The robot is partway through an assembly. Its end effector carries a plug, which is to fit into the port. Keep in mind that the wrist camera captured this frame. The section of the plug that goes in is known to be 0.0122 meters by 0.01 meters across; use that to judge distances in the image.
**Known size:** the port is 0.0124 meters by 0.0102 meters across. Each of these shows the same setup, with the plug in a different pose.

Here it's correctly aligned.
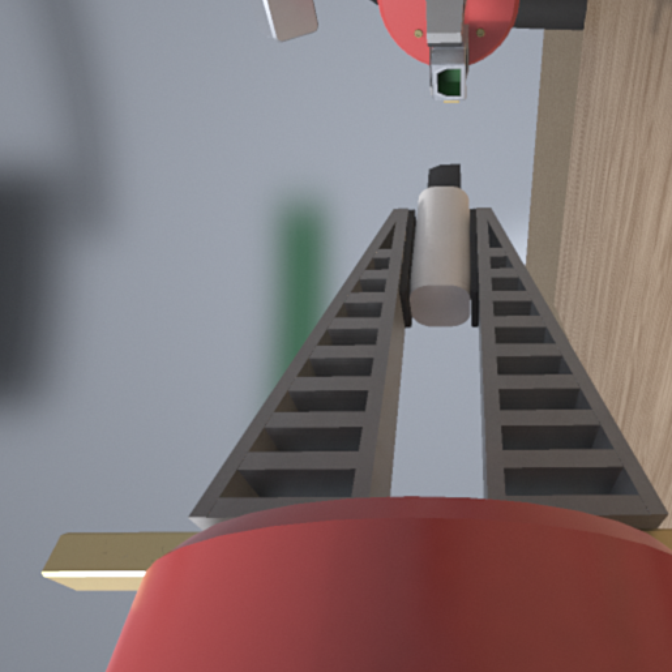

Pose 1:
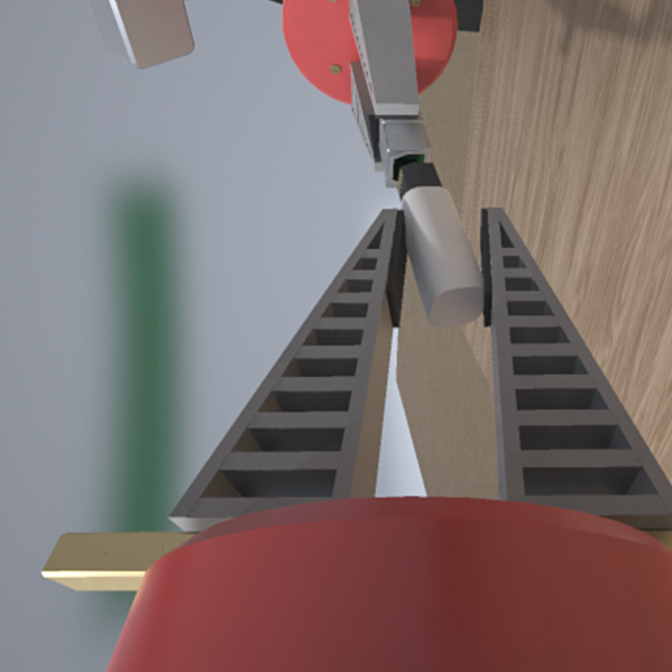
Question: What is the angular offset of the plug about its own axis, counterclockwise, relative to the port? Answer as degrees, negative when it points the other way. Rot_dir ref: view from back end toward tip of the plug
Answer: -5

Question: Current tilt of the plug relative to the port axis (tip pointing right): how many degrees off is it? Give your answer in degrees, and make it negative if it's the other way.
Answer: -4
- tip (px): [414, 177]
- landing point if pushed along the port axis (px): [410, 160]

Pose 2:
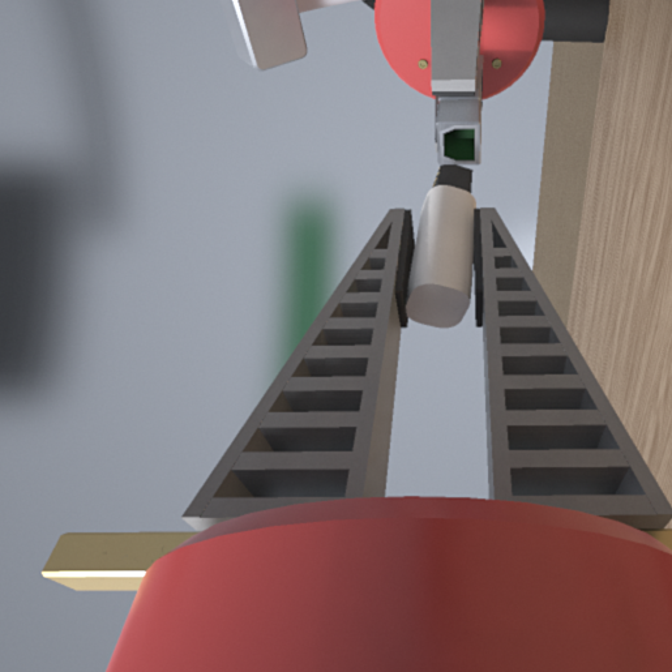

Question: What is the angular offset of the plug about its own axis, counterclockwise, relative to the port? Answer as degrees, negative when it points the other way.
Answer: -19

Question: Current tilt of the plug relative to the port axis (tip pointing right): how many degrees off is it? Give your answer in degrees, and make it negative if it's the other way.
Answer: 2
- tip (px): [451, 179]
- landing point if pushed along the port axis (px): [452, 161]

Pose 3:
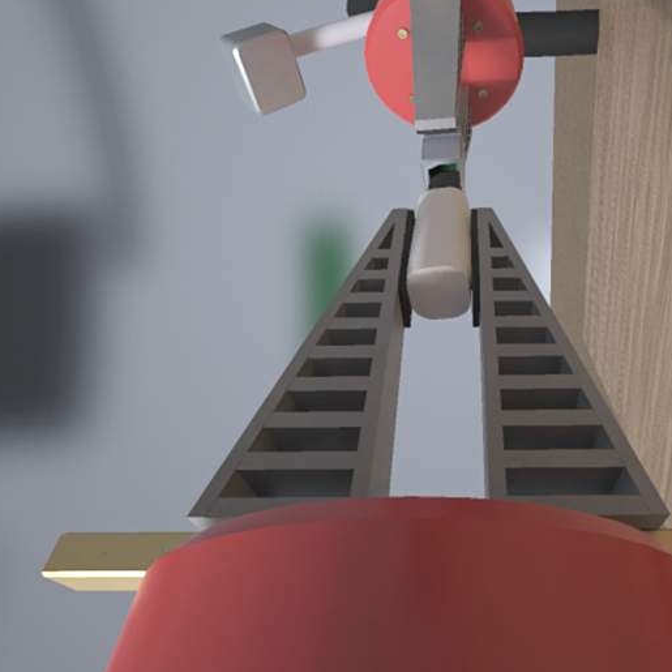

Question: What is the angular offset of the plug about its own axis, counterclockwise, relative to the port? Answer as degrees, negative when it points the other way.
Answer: 2

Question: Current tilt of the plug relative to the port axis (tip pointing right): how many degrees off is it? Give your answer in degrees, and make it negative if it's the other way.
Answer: 1
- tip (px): [446, 189]
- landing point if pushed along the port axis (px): [447, 165]

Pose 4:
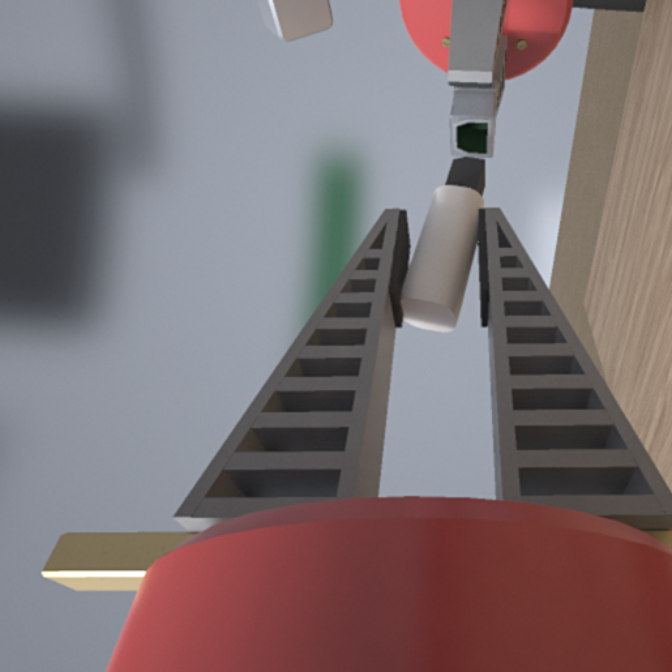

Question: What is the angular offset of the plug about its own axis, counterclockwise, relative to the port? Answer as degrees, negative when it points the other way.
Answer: 0

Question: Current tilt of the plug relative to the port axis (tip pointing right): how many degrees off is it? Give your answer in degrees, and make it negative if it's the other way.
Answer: 7
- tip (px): [469, 170]
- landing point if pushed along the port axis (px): [472, 144]

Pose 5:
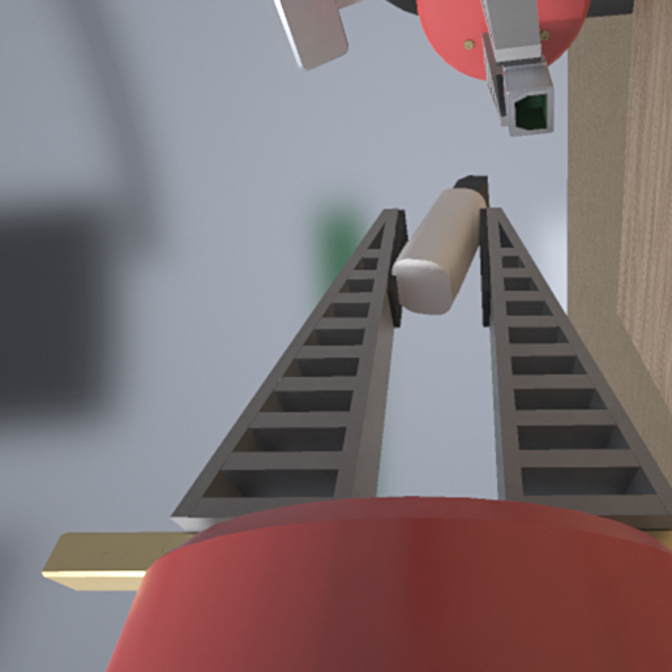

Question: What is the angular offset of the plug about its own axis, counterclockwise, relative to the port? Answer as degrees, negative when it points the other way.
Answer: 0

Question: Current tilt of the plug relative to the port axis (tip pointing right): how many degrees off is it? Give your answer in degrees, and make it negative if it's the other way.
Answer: 14
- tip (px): [473, 192]
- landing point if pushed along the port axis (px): [473, 167]
